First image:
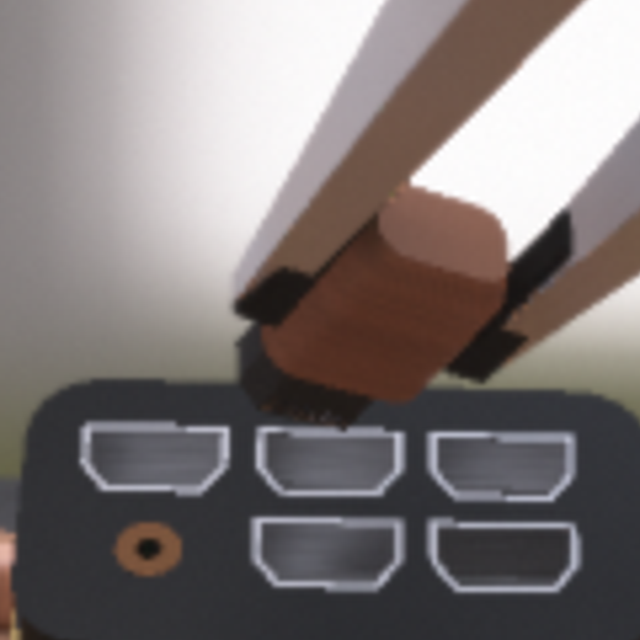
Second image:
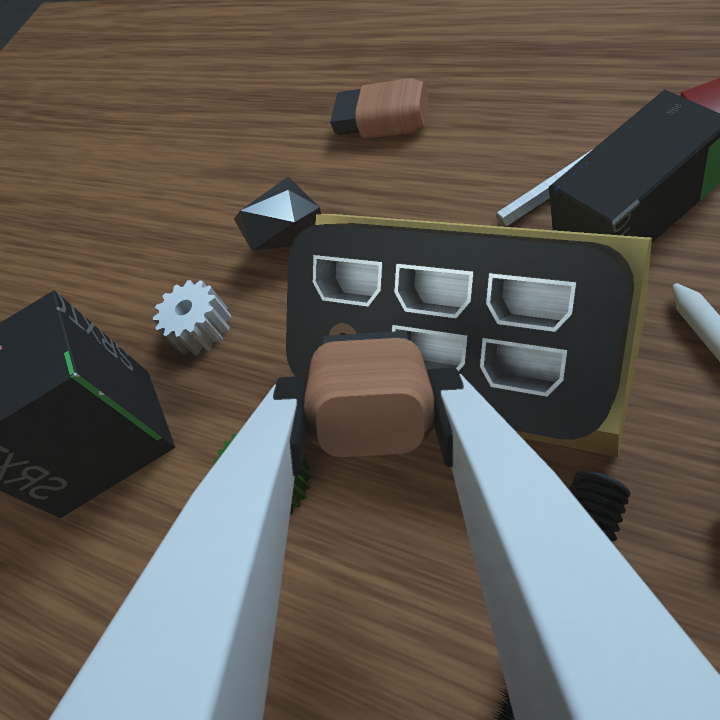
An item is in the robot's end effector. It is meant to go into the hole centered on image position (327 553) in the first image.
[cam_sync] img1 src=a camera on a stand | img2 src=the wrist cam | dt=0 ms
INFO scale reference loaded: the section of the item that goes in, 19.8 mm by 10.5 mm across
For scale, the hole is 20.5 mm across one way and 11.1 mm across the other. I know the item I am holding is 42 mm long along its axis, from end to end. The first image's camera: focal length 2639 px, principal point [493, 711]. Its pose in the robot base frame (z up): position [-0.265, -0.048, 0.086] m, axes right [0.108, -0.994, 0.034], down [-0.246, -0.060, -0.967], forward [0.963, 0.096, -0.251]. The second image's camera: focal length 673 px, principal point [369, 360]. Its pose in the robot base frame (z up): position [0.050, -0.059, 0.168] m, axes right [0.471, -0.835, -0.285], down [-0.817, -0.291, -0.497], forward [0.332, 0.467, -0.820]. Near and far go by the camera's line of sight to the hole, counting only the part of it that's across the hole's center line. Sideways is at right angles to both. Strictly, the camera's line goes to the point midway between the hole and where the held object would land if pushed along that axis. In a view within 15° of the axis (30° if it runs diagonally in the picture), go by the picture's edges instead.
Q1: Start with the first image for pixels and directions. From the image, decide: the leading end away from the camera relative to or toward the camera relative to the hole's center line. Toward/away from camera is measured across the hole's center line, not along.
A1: away

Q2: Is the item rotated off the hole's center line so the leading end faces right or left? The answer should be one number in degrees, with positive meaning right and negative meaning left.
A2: -27.0

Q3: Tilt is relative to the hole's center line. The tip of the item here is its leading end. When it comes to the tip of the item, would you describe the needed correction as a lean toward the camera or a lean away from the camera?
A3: Toward

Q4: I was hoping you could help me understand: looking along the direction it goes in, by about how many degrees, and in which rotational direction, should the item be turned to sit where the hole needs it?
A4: 5.1° clockwise

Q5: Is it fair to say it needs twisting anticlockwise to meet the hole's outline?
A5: No
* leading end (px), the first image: [298, 390]
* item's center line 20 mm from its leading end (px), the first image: [365, 317]
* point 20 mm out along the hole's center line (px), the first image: [328, 469]
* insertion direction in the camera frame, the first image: [-0.06, 0.55, 0.83]
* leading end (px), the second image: [366, 353]
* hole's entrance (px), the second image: [427, 352]
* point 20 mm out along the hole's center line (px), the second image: [399, 367]
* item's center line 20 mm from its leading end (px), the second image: [367, 383]
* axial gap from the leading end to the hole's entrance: 31.3 mm
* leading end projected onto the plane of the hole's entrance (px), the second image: [414, 332]
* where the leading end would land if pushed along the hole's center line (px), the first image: [298, 525]

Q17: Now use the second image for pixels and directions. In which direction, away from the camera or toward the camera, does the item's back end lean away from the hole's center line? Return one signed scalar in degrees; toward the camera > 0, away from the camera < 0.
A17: 20.9
